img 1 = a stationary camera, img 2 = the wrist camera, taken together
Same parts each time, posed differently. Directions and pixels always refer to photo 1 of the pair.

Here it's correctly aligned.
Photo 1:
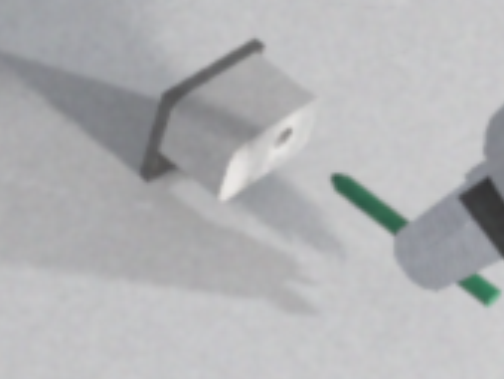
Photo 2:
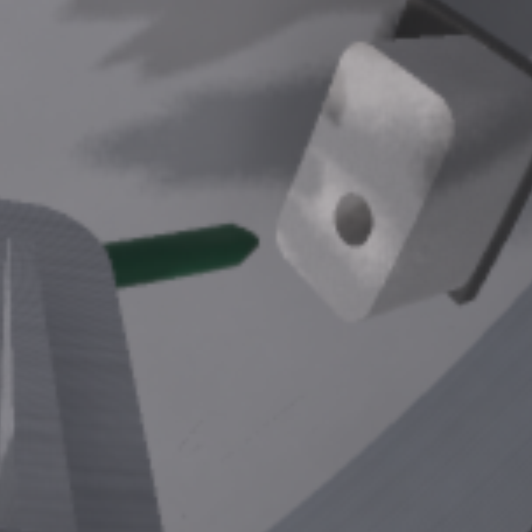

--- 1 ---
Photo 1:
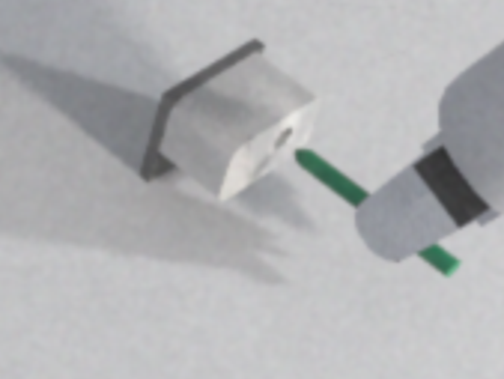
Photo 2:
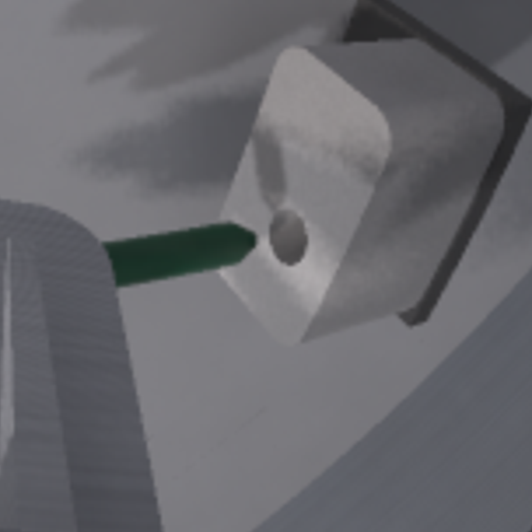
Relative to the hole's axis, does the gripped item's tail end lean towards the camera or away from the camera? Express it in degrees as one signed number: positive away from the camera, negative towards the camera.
0
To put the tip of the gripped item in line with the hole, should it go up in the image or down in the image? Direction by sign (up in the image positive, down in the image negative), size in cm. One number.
0.07
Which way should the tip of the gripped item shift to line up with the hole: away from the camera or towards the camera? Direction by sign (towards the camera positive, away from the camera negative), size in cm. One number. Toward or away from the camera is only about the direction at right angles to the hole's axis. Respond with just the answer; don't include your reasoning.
0.17
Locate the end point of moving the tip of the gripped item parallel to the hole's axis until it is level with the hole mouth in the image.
[283, 141]
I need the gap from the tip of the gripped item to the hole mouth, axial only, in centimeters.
0.54

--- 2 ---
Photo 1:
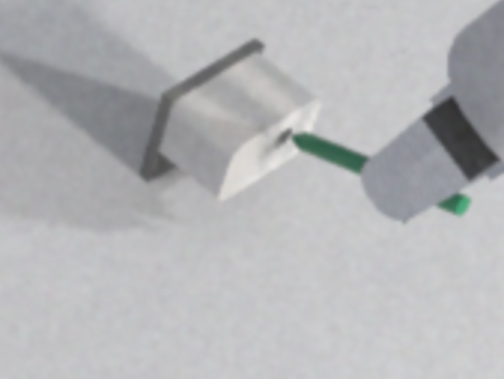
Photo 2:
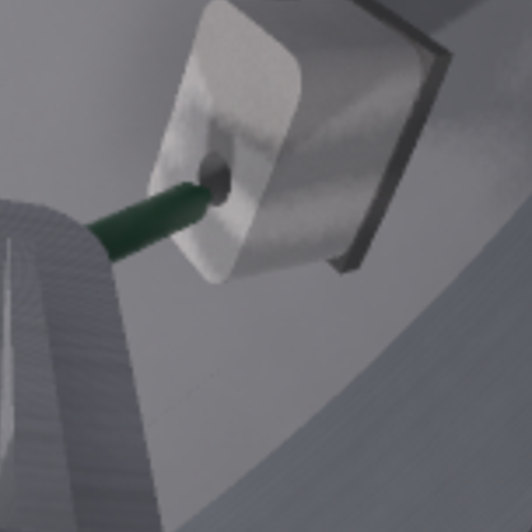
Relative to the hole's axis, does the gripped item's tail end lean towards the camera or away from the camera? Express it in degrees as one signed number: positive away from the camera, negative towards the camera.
-14
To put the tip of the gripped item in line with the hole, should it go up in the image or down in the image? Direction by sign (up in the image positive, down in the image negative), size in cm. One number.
-0.22
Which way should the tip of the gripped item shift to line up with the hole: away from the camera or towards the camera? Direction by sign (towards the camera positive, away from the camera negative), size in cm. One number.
-0.08
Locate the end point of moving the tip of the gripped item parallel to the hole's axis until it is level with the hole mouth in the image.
[287, 131]
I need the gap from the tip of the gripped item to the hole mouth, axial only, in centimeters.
0.29
